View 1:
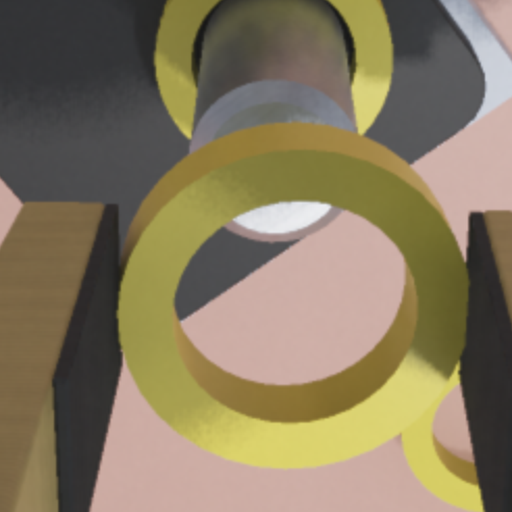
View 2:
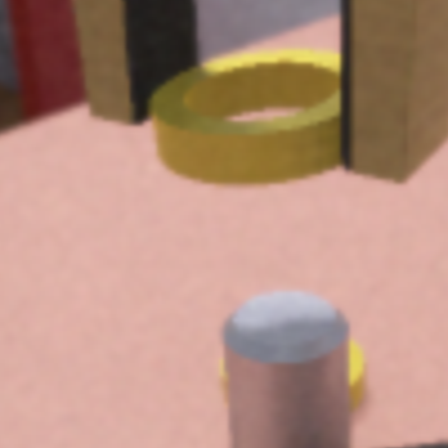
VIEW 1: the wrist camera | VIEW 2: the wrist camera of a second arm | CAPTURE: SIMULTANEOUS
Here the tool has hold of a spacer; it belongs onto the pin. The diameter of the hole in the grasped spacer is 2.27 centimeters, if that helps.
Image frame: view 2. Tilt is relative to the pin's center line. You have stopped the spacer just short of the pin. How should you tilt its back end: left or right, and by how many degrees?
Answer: Right, 4°
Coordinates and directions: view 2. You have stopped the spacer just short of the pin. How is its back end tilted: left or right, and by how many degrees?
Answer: Left, 4°
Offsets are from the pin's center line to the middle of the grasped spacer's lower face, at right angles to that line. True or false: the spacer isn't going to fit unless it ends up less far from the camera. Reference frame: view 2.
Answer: True
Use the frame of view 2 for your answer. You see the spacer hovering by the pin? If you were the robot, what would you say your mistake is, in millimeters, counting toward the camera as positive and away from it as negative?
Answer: -0.6 mm
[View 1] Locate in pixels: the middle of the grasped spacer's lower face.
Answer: x=288, y=281
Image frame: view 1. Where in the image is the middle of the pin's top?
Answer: x=275, y=168
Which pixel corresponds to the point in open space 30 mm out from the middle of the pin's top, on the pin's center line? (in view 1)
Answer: x=276, y=279
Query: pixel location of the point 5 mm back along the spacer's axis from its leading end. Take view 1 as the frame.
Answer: x=292, y=303
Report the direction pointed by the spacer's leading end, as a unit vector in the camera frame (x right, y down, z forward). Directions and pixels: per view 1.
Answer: [-0.05, -0.40, 0.92]
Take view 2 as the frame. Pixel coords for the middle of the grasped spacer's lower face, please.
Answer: x=269, y=139
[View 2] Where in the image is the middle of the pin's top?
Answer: x=284, y=317
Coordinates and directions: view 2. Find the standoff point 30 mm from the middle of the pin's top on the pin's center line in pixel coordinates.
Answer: x=275, y=141
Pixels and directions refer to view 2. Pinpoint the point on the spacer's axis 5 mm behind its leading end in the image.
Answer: x=265, y=106
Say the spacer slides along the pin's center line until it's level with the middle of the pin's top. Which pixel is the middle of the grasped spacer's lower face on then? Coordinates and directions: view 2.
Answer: x=278, y=315
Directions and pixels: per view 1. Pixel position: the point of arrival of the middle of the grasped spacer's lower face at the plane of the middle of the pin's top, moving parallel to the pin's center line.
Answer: x=285, y=169
